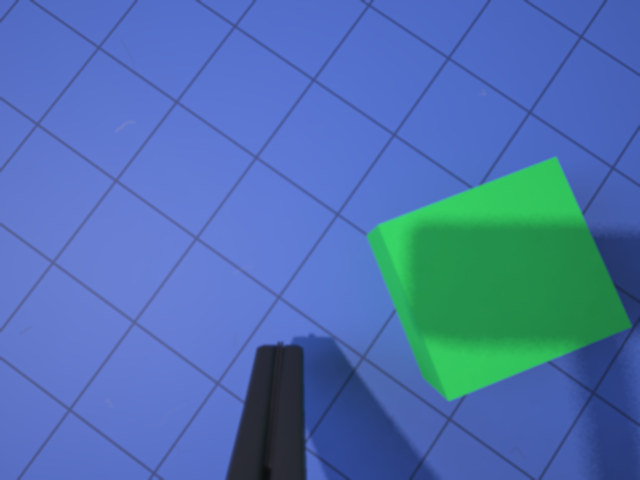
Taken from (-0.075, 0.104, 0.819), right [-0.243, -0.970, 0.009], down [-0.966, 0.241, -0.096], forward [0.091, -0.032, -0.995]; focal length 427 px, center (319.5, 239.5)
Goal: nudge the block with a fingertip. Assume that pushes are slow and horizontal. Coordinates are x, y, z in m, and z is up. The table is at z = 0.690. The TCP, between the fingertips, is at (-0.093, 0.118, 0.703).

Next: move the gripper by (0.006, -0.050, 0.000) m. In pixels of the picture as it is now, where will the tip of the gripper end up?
(454, 288)

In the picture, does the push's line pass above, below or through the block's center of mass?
Through it

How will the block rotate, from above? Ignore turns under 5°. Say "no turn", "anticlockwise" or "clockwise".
no turn

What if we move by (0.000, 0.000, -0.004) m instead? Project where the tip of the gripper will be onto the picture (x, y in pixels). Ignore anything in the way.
(282, 355)
